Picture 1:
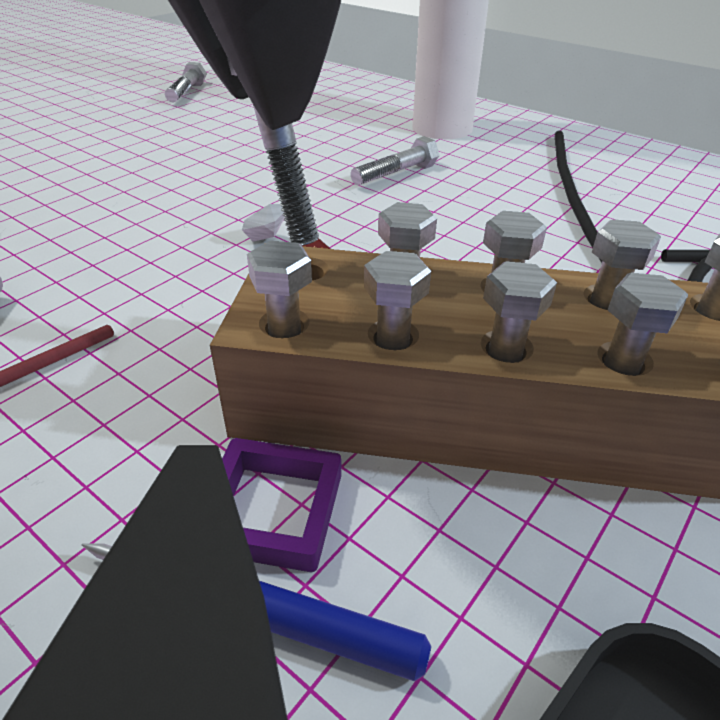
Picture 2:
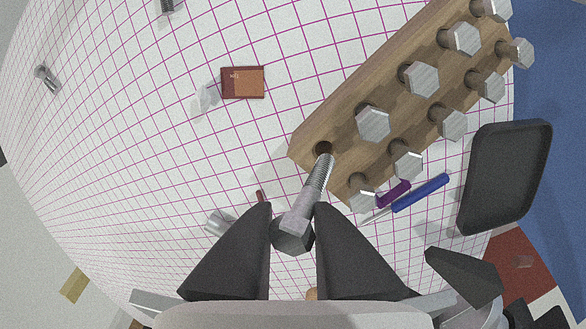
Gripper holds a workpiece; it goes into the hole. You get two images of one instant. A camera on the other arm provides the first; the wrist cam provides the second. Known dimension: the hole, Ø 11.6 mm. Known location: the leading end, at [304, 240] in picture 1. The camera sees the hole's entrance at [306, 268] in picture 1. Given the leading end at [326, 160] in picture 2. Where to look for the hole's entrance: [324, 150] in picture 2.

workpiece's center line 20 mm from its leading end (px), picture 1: [289, 178]
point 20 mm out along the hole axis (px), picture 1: [303, 214]
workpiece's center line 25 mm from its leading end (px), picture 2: [313, 188]
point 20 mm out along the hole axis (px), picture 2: [325, 167]
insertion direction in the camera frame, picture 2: [0.10, -0.48, 0.87]
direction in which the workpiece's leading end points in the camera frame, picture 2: [0.35, -0.52, 0.78]
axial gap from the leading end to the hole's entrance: 11.3 mm
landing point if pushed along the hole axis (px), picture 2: [326, 151]
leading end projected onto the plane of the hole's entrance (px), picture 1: [306, 270]
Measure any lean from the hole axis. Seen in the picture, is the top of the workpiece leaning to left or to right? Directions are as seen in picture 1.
left
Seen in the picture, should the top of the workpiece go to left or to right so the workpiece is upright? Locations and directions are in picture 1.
right
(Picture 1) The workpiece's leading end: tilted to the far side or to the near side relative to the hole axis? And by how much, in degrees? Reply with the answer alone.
11° to the near side
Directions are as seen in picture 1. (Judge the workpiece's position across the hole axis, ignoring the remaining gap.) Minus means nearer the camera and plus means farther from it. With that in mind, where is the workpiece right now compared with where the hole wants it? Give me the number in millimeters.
-1.2 mm
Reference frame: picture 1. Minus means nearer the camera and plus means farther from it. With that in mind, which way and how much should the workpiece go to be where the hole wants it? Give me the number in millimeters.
+1.2 mm
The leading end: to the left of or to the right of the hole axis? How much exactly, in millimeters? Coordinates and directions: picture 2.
1.0 mm right
